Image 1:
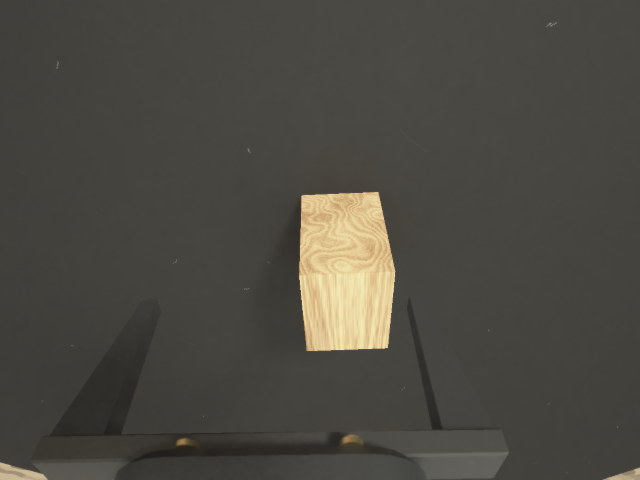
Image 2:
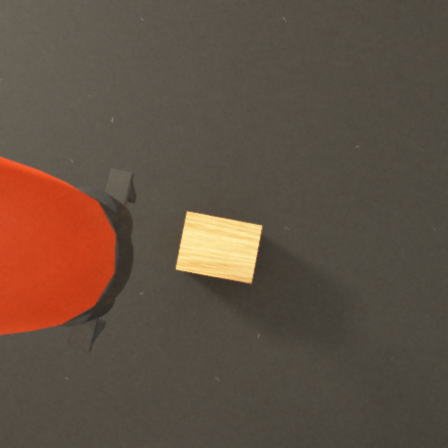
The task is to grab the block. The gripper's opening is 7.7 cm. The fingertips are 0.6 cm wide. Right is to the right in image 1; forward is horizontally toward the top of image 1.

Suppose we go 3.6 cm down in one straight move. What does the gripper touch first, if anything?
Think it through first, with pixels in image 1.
Path of the gripper's tip: [283, 303] to [288, 230]
Height above the table: 11.1 cm to 7.5 cm
Nothing is in the way.
Answer: Nothing
